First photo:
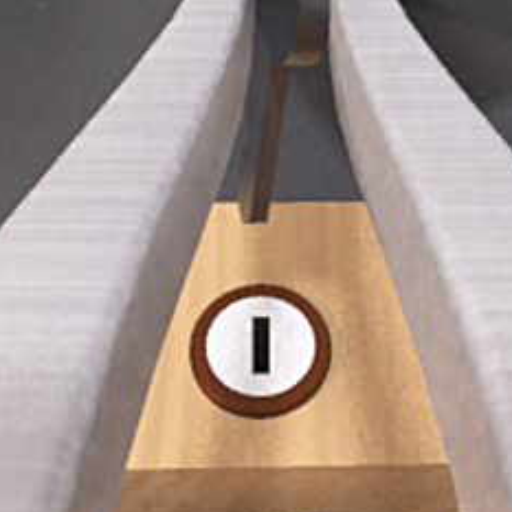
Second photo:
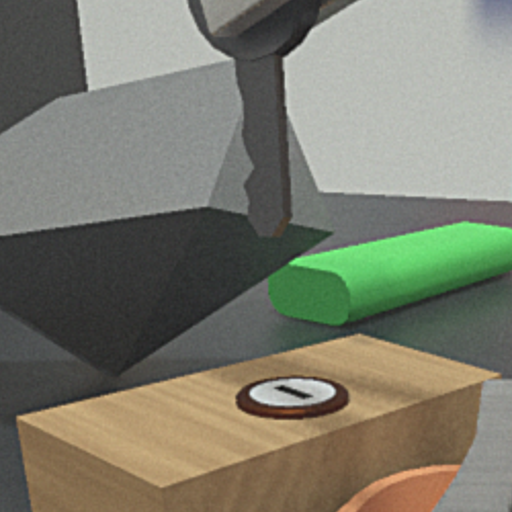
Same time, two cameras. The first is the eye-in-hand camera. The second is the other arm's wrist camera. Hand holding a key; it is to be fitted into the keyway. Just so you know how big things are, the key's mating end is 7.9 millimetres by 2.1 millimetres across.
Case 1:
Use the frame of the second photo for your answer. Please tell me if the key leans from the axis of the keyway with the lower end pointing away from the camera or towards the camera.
Towards
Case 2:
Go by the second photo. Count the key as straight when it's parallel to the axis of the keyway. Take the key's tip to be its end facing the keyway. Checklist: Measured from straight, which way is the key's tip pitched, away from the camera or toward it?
The tip is pitched 10° toward the camera.
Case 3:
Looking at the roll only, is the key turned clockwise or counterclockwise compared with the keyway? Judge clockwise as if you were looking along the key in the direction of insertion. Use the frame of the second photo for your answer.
Counterclockwise
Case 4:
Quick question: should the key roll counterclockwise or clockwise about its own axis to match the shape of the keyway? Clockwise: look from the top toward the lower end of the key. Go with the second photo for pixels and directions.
Clockwise
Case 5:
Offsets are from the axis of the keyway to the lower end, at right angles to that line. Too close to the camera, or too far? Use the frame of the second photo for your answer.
Too far.
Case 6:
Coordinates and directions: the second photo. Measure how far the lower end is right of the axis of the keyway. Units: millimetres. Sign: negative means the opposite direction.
-2.4
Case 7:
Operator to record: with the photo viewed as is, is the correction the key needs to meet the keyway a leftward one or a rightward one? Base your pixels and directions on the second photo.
Rightward
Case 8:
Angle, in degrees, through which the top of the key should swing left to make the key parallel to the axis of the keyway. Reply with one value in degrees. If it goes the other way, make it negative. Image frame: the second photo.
0
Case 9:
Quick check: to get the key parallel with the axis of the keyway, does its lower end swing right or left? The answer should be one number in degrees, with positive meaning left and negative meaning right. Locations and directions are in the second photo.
0
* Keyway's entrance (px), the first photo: (260, 344)
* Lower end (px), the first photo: (249, 215)
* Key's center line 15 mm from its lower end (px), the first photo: (262, 117)
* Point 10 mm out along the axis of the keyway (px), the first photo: (260, 304)
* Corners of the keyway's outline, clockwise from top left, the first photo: (251, 316), (269, 316), (270, 374), (251, 374)
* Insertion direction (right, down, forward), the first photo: [-0.02, 0.72, 0.70]
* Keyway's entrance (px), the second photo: (293, 392)
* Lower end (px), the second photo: (269, 236)
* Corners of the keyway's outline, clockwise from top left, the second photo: (271, 388), (282, 385), (315, 396), (303, 399)
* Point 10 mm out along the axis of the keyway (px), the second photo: (290, 334)
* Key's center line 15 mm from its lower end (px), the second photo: (263, 136)
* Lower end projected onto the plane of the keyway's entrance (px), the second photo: (278, 391)
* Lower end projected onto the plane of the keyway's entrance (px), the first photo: (250, 329)
